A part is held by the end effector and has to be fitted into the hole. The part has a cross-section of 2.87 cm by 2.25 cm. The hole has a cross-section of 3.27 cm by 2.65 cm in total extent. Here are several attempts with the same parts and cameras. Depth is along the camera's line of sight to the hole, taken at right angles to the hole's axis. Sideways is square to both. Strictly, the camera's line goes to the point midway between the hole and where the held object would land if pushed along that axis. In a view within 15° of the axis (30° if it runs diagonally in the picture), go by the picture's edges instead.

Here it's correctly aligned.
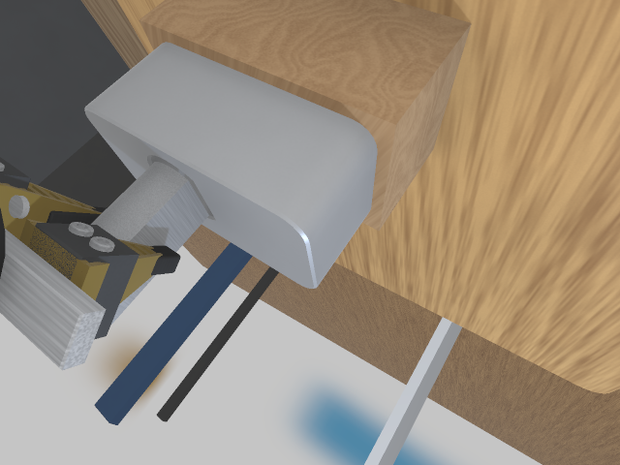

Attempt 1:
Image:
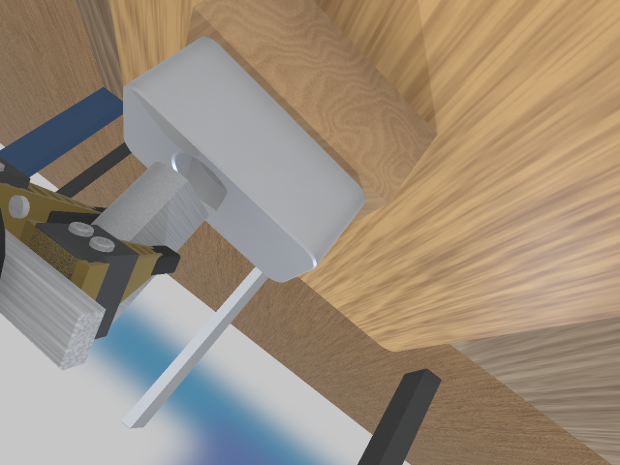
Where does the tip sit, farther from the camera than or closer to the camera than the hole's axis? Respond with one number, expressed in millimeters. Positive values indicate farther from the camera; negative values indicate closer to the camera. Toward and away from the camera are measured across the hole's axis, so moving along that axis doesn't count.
-15

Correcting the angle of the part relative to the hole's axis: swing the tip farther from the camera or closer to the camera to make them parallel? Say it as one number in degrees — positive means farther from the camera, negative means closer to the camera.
6

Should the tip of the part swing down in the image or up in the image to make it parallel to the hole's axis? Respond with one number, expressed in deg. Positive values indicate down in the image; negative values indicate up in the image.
5

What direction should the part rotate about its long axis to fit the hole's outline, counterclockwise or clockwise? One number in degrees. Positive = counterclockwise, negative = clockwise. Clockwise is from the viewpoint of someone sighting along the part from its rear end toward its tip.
-30

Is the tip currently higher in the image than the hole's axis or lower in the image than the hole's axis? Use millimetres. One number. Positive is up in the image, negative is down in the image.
3

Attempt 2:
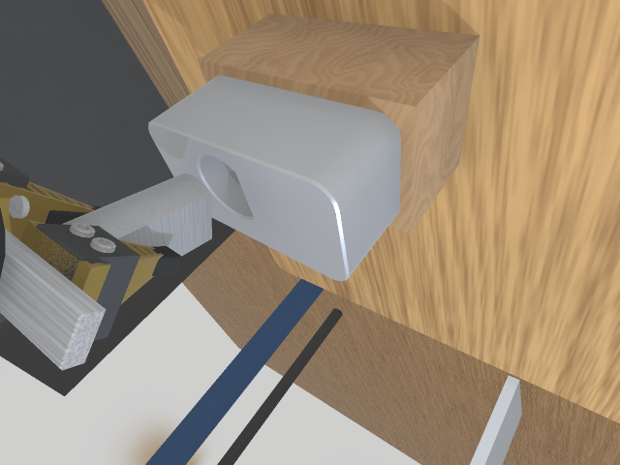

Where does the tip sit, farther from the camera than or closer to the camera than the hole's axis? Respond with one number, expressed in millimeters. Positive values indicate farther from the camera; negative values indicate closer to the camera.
-1

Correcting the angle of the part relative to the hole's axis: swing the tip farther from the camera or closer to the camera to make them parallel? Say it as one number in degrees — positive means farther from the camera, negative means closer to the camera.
-10

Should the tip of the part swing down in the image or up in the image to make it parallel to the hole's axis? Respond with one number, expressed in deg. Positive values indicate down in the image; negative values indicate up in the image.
-13

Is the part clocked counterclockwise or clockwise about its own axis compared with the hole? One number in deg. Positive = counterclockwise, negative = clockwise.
-11

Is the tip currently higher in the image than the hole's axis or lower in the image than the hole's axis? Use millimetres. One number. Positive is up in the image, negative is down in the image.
2
